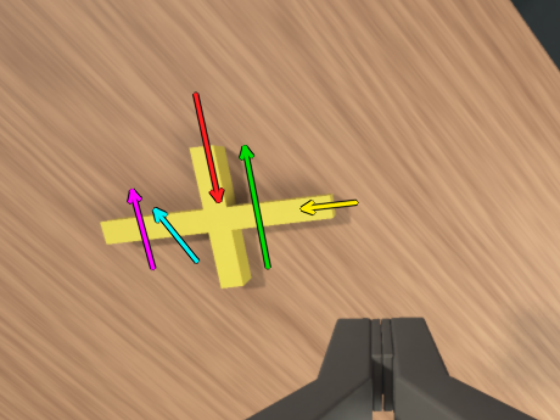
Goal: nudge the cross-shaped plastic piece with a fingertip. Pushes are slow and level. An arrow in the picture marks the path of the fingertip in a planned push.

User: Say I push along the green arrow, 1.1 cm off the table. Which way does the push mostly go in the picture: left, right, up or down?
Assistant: up

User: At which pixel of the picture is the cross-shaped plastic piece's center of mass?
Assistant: (222, 218)

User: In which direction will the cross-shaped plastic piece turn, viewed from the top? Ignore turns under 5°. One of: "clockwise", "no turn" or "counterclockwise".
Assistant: counterclockwise
